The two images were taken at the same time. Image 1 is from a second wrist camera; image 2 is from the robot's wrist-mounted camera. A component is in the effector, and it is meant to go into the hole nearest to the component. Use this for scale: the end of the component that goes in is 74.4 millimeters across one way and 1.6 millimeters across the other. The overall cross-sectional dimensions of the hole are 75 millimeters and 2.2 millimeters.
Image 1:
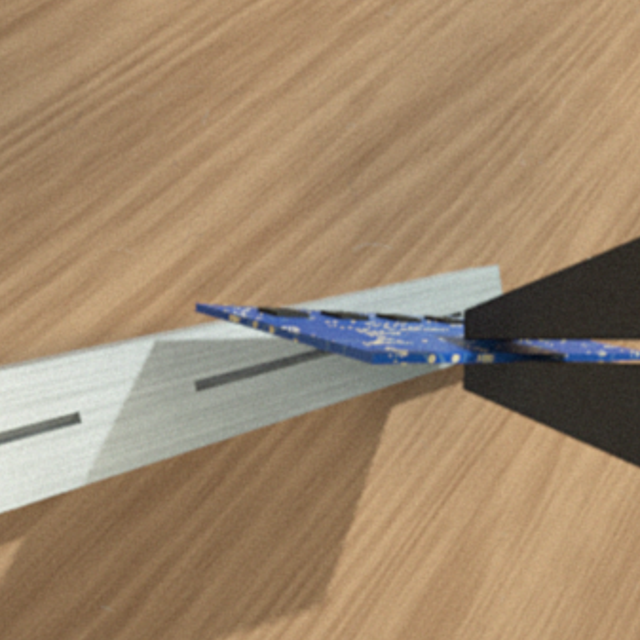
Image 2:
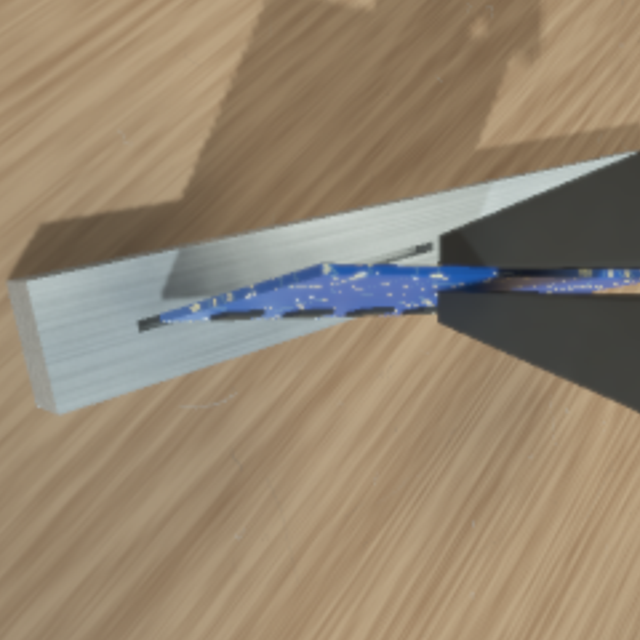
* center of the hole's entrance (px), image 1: (348, 345)
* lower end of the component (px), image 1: (353, 315)
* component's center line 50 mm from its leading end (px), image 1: (536, 356)
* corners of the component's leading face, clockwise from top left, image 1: (203, 303), (463, 317), (462, 323), (202, 312)
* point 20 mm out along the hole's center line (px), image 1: (404, 346)
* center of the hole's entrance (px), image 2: (307, 280)
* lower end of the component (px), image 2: (334, 313)
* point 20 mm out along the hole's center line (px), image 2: (369, 281)
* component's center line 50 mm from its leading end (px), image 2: (519, 273)
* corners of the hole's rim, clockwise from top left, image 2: (141, 319), (429, 242), (430, 251), (144, 331)
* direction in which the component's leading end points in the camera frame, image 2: [-0.61, 0.14, 0.78]
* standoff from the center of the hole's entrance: 5.8 mm
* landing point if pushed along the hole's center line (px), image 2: (317, 312)
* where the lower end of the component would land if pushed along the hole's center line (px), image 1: (338, 315)
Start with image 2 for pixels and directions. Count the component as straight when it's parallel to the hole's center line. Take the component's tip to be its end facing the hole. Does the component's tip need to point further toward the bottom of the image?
No
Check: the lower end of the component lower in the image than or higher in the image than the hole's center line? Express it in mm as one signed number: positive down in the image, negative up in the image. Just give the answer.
6.6
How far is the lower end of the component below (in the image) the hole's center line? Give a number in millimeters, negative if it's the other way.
6.6
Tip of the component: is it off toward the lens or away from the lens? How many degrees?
Away from the lens, 3°
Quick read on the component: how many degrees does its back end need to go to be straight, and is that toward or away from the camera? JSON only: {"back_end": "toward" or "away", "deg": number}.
{"back_end": "away", "deg": 3}
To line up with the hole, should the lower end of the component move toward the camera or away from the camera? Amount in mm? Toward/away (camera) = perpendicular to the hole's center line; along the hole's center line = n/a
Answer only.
toward, 3.1 mm
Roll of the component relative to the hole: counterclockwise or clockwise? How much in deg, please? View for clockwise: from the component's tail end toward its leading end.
clockwise, 13 degrees
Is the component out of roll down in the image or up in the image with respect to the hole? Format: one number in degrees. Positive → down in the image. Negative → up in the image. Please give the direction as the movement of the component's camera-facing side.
-13
